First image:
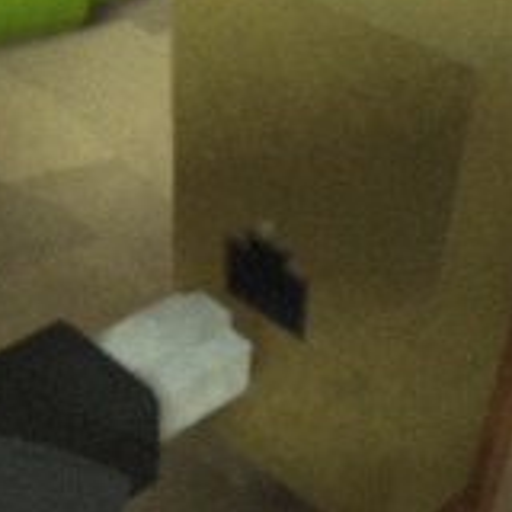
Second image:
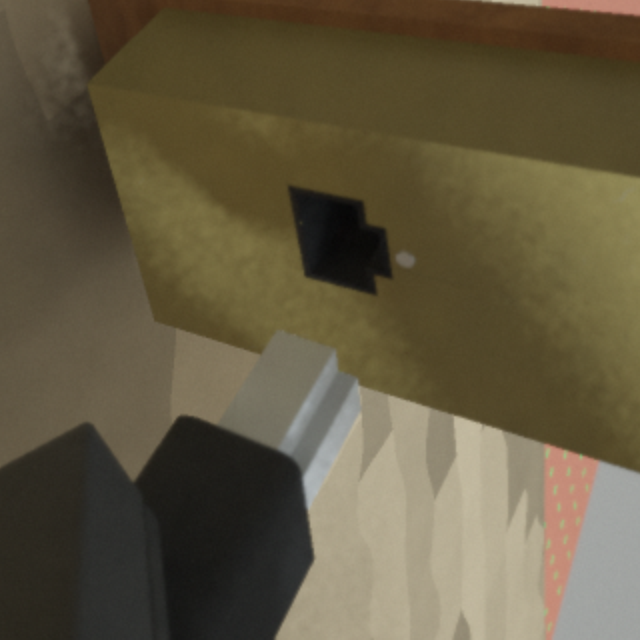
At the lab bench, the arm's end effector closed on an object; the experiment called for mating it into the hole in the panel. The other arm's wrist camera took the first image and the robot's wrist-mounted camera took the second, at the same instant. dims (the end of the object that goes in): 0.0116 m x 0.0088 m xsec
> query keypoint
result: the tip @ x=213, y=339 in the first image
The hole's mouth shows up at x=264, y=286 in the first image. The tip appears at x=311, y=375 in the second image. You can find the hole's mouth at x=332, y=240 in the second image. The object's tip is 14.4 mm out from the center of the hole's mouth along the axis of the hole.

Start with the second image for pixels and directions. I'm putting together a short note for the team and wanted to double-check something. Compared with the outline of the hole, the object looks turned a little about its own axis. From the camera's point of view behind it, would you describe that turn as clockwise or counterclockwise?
Clockwise
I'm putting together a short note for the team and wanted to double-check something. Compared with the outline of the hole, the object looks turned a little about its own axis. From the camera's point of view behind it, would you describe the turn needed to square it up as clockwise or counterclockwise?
Counterclockwise
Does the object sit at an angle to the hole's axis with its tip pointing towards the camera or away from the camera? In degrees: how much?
0 degrees
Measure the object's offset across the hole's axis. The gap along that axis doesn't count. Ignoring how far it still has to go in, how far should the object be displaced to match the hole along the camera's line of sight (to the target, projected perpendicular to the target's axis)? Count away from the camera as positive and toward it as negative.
-3.8 mm
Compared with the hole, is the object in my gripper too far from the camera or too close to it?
It's too far from the camera.
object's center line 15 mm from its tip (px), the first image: x=110, y=399
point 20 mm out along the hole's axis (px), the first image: x=142, y=356
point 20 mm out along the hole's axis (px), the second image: x=253, y=365
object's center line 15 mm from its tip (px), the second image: x=247, y=485
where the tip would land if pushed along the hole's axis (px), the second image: x=364, y=285
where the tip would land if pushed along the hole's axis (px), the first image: x=301, y=287
